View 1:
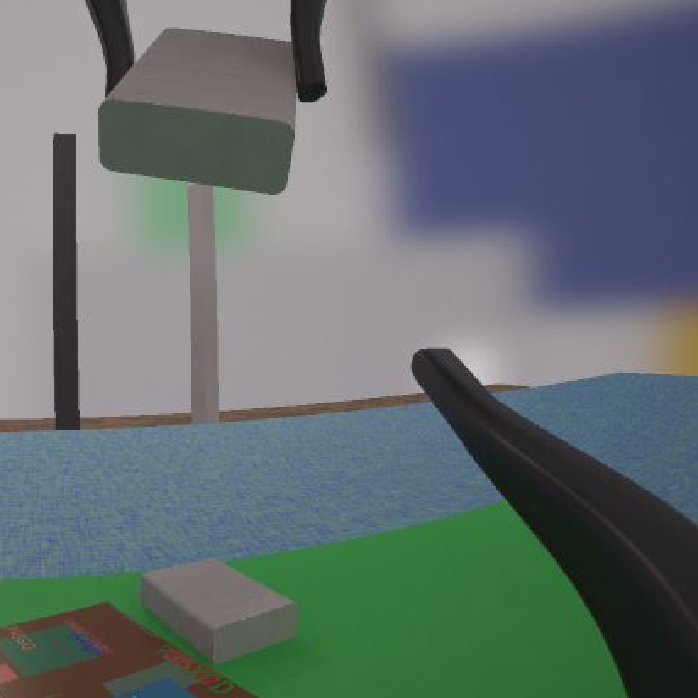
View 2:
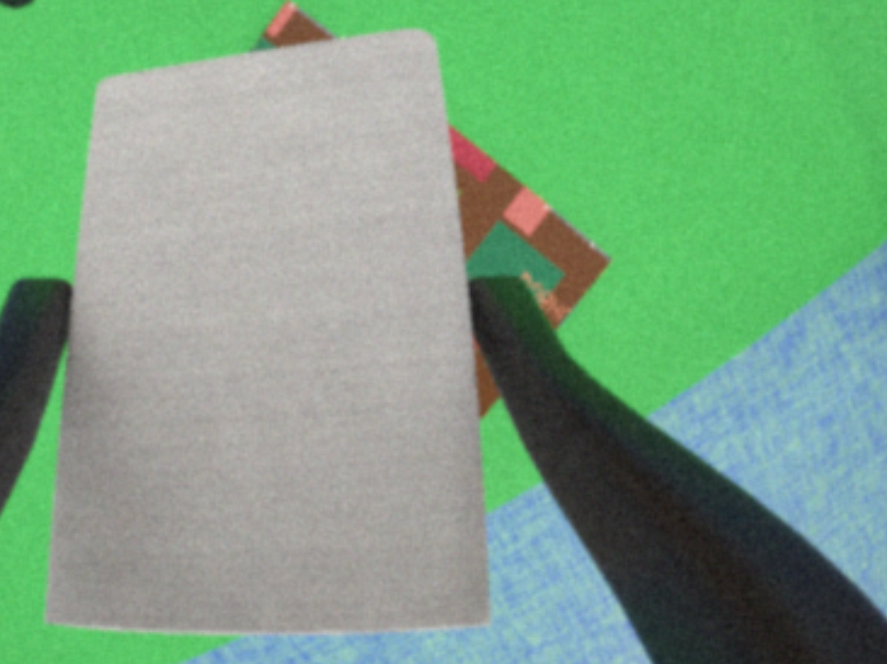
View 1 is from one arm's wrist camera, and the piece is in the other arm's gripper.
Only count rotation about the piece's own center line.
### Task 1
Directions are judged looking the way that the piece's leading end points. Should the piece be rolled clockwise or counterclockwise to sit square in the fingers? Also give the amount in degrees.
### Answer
16 degrees clockwise
